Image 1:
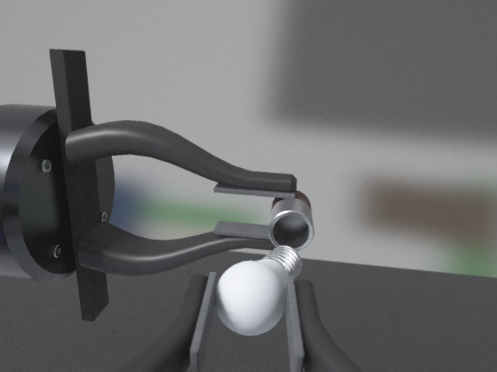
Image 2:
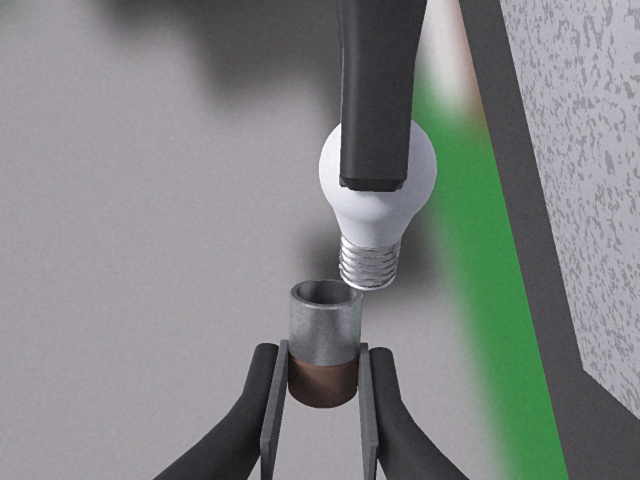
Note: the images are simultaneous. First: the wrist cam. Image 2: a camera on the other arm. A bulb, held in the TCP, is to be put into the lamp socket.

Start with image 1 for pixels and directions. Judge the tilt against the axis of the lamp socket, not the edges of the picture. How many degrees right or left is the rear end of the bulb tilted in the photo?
24° left.
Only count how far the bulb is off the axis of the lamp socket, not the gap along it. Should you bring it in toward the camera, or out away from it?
In toward the camera
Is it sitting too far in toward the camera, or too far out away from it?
Too far out away from it
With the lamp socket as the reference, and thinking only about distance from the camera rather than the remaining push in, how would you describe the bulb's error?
Further from the camera than the target
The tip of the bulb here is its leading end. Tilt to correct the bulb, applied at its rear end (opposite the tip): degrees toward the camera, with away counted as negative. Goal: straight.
-2°
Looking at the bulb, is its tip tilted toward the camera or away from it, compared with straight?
away
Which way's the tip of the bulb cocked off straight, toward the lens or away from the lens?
Away
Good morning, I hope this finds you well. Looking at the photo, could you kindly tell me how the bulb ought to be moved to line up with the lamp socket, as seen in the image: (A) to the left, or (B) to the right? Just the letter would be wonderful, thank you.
B
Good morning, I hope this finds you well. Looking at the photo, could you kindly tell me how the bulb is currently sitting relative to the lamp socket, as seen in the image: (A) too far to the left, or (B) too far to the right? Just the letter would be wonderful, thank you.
A
